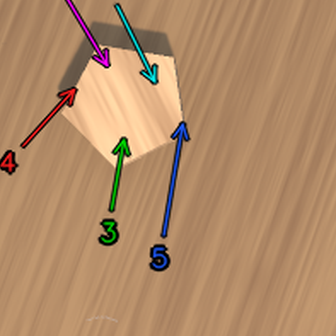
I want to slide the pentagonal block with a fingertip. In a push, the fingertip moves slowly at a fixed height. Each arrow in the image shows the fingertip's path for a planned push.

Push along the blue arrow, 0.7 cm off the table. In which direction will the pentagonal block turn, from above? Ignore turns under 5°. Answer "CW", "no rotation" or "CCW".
CCW
